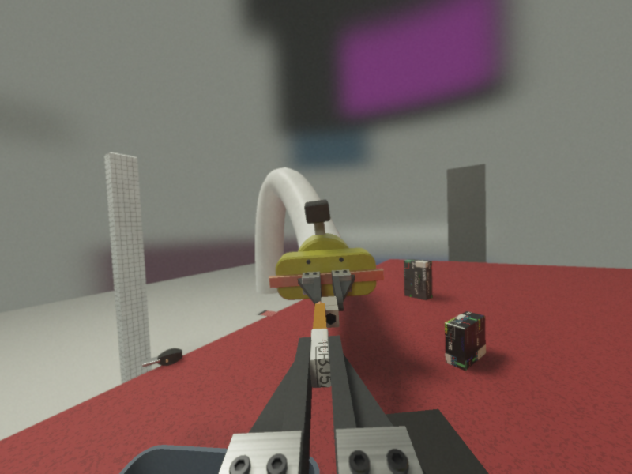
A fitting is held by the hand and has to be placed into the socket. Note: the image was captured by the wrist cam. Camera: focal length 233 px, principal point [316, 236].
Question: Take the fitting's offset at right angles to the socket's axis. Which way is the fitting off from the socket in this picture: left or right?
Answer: left
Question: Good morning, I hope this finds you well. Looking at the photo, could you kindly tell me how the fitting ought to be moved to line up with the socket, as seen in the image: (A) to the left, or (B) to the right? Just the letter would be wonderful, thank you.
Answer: B
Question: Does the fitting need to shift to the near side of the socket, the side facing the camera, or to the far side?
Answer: far
